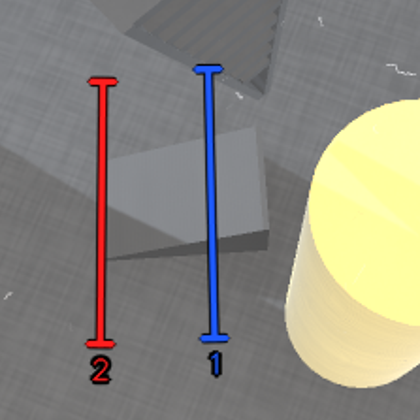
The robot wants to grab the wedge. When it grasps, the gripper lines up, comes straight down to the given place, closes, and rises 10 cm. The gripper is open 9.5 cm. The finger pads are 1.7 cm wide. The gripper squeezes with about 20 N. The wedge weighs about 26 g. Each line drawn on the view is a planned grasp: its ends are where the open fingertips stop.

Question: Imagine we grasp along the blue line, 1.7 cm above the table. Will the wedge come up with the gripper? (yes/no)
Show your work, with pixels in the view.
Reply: Open fingertips: (208, 69) and (214, 338)
Way in: clear.
The fingers overlap it by 0.4 cm from their tips.
Width at the pads: 3.5 cm
Once gripped, the pads press on it head-on.
Weight: about 26 g
Center of mass: (203, 197), 0.7 cm horizontally from the middle of where it's gripped
The pads can hold that.
Answer: yes
